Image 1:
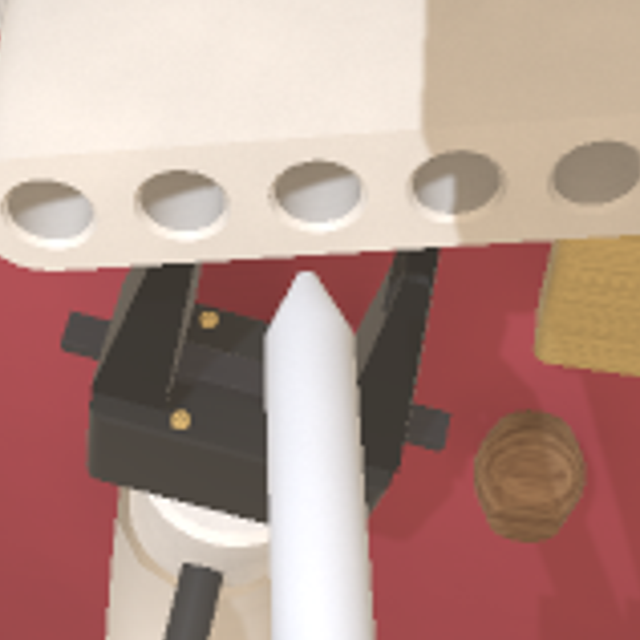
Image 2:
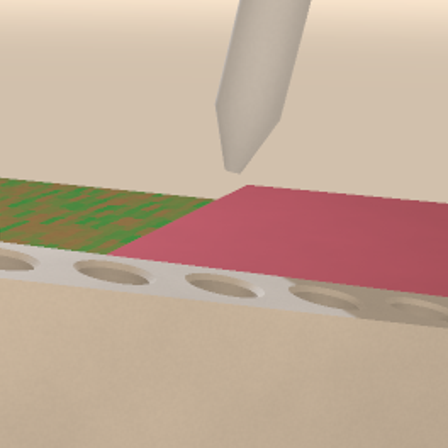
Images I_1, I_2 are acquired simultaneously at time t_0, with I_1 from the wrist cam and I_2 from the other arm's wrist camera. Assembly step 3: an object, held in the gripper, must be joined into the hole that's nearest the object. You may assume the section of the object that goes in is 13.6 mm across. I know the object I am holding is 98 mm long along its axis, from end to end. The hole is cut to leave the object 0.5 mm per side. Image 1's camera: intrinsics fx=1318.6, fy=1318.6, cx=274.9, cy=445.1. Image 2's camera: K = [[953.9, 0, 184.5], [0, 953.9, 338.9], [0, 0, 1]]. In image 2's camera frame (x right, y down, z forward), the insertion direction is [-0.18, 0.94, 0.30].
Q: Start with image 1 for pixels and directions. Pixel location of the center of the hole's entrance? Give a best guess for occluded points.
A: [318, 197]

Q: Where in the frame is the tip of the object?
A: [306, 278]

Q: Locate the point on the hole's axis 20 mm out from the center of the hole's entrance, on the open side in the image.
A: [318, 286]

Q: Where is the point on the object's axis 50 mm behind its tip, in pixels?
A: [319, 560]

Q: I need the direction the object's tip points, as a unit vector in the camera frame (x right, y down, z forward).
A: [-0.02, -0.84, 0.54]

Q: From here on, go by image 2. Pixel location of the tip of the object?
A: [232, 171]

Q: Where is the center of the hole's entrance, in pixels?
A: [224, 285]

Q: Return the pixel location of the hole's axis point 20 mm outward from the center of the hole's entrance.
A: [243, 190]

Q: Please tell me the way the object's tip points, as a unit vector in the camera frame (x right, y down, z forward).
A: [-0.23, 0.92, 0.31]

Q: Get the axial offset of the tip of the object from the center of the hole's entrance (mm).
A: 22.8 mm

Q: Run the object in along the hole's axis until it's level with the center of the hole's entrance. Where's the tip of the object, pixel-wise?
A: [211, 277]

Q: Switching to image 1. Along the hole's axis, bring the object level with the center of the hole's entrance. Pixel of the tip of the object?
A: [307, 175]

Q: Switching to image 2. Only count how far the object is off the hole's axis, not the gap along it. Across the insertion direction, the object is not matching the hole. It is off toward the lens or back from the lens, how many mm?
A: Back from the lens, 4.6 mm.

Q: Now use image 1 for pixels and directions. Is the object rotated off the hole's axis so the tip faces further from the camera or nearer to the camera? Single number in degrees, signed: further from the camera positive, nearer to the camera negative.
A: -1.6
